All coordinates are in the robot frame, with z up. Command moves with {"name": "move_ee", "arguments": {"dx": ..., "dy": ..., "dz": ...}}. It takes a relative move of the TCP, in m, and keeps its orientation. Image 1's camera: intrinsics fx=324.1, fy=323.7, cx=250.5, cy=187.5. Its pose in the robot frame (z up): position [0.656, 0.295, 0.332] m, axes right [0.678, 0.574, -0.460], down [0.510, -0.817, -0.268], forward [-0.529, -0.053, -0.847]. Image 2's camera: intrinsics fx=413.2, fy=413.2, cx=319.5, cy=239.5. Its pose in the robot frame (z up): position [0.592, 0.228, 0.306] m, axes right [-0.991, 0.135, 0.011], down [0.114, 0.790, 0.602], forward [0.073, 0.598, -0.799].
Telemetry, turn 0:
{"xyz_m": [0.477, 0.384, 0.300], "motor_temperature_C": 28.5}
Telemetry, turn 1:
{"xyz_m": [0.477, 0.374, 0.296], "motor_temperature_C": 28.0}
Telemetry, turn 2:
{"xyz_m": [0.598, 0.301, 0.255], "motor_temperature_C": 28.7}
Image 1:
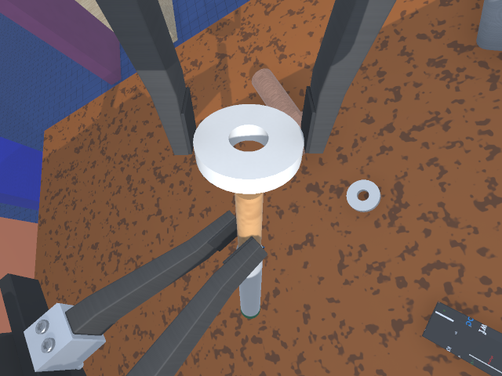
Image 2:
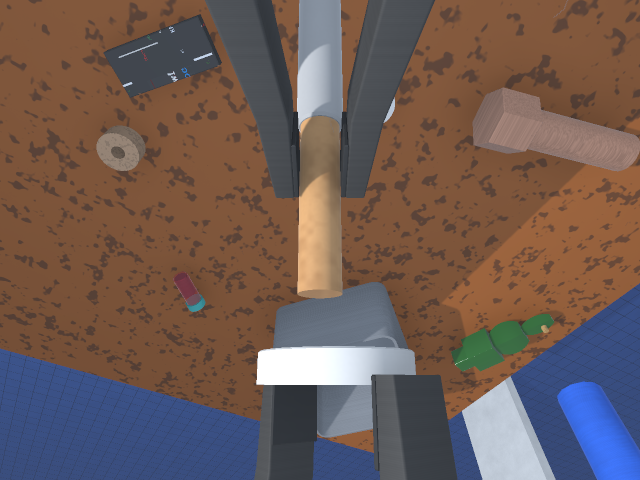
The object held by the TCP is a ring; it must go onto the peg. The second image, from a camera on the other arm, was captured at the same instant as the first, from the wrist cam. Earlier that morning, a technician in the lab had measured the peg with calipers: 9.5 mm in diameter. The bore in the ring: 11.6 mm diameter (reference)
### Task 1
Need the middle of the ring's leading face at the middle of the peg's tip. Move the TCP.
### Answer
{"name": "move_ee", "arguments": {"dx": 0.002, "dy": -0.009, "dz": -0.008}}

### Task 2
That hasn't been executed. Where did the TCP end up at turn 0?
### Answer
[0.477, 0.384, 0.300]

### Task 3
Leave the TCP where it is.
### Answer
{"name": "move_ee", "arguments": {"dx": 0.000, "dy": 0.000, "dz": 0.000}}
